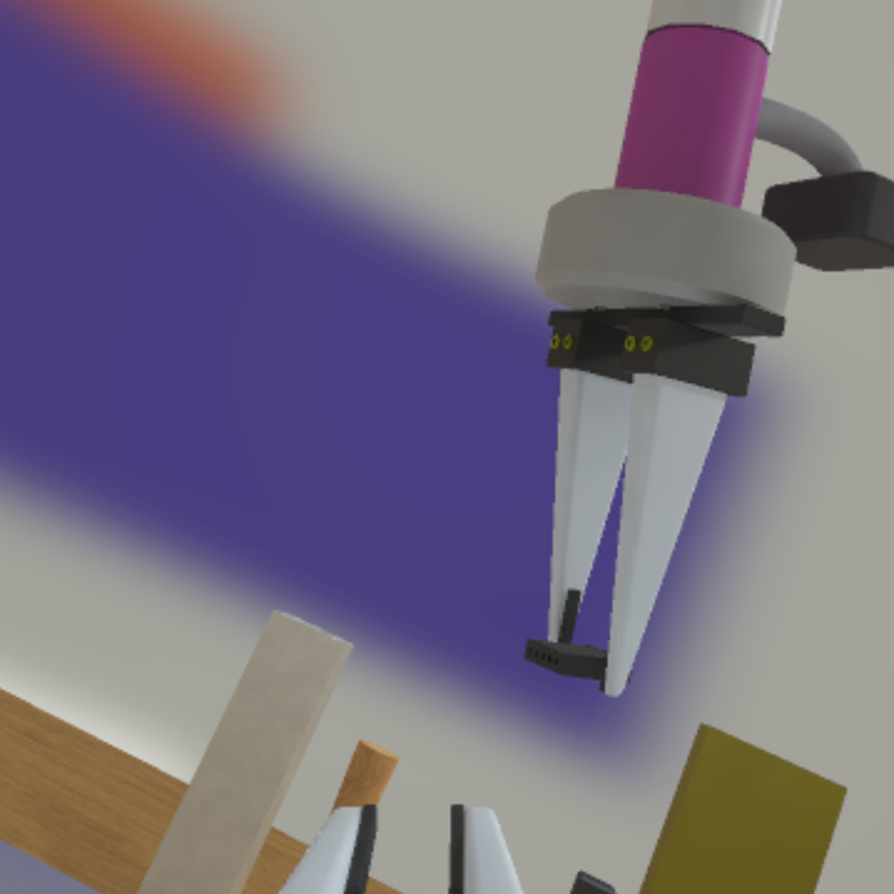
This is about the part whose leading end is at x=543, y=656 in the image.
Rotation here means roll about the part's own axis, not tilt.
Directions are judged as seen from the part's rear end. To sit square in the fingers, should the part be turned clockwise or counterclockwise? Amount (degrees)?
Counterclockwise, 4.5°
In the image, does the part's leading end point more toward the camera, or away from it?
Toward
